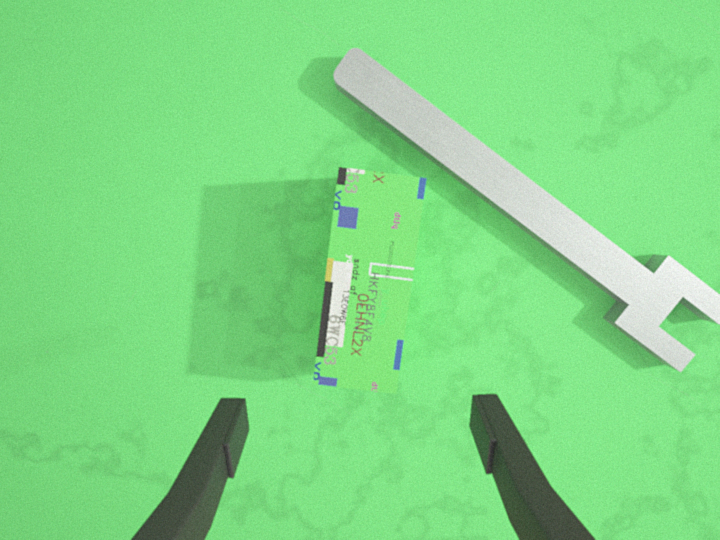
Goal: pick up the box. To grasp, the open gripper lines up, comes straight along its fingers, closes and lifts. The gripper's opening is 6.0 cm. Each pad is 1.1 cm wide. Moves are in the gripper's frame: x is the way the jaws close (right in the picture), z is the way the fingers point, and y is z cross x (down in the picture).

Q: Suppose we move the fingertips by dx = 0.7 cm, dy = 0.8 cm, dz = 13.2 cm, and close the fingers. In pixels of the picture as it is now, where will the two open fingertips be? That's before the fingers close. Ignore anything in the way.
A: (315, 267) and (422, 266)

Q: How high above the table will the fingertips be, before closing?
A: 0.4 cm

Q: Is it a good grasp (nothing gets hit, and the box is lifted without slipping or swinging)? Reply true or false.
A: true
